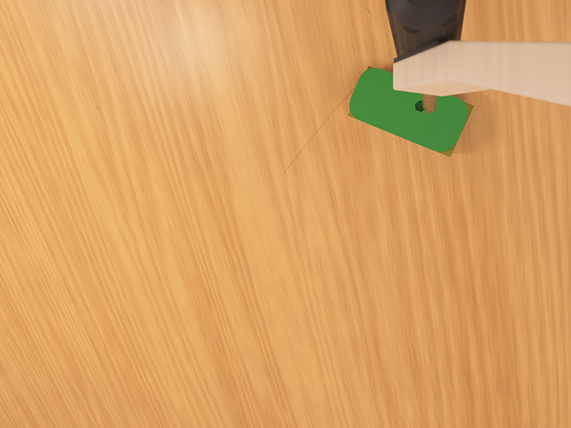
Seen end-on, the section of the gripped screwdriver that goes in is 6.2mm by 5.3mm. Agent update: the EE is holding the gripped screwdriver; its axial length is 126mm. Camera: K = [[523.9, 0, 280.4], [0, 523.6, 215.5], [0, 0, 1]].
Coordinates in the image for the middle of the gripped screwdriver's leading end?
x=430, y=106
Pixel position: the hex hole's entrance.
x=420, y=106
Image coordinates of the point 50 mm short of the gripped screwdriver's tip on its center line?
x=428, y=77
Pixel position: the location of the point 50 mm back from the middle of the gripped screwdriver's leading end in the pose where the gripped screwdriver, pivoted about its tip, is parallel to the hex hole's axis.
x=421, y=94
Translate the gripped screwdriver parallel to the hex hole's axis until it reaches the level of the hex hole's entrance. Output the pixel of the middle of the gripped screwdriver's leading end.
x=436, y=115
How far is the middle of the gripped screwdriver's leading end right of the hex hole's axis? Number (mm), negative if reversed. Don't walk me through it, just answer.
8
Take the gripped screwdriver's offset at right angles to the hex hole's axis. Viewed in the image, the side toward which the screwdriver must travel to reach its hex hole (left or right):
Left
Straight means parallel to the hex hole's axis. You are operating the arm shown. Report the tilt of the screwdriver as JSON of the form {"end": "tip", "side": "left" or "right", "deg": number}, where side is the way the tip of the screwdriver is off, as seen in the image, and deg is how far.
{"end": "tip", "side": "left", "deg": 3}
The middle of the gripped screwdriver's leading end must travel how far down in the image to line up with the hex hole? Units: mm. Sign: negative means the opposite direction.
-5
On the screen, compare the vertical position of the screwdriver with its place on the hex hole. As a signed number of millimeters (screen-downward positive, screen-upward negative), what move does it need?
-5 mm
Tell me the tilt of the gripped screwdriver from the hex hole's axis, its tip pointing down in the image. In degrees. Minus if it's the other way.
6
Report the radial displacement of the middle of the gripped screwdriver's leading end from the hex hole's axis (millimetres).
10 mm
